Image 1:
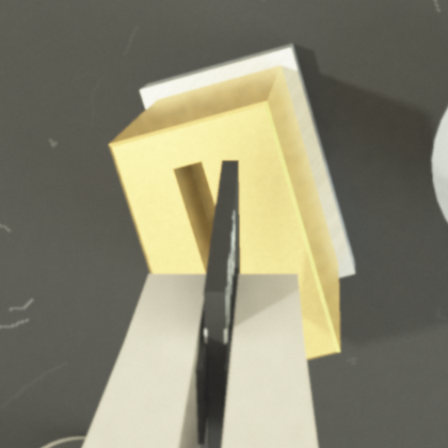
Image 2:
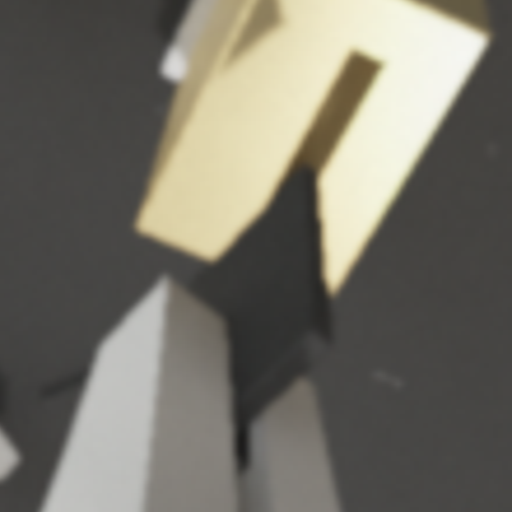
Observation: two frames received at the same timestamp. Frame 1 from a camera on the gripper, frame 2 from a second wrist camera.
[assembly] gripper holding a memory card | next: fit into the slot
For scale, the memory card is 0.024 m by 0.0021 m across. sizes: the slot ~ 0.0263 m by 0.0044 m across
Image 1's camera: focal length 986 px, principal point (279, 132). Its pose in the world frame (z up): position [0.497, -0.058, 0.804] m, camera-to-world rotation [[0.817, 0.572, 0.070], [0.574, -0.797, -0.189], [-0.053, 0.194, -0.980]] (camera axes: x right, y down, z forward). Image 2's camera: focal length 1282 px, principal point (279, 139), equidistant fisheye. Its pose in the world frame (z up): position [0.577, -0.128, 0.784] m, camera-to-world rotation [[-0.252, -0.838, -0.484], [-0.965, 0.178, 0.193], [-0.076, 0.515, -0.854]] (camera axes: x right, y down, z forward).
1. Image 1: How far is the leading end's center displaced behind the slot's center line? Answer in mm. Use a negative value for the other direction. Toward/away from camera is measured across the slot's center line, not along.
-7.2
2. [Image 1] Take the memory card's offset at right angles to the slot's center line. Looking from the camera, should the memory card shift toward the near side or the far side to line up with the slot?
Far side
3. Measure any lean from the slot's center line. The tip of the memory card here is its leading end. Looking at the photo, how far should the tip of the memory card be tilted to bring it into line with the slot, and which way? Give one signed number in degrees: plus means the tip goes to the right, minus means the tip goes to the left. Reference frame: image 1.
6°
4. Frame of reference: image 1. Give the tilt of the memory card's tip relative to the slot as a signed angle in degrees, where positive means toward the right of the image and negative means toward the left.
-6°
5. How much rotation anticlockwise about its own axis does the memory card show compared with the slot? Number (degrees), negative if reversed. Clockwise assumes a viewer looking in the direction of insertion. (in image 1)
-16
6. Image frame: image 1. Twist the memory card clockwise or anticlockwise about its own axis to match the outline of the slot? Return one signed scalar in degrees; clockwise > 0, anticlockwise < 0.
-16
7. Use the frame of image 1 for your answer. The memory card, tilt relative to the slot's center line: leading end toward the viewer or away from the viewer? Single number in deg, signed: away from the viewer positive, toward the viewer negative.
-9
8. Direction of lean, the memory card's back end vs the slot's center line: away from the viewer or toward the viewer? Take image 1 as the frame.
away
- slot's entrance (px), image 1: (213, 249)
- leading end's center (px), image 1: (232, 245)
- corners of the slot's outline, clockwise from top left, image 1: (172, 168), (201, 161), (252, 327), (224, 335)
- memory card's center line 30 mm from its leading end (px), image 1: (218, 388)
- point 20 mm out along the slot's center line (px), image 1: (194, 298)
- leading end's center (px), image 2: (231, 253)
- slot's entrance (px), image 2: (315, 150)
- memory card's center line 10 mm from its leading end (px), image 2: (227, 302)
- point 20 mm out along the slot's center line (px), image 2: (304, 261)
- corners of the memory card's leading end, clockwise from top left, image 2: (304, 160), (321, 174), (163, 338), (146, 326)
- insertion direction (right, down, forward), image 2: [0.08, -0.52, 0.85]
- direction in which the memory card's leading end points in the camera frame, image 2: [0.00, -0.37, 0.93]
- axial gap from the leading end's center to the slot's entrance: 16.8 mm
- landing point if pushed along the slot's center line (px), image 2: (247, 161)
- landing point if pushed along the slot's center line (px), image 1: (243, 209)
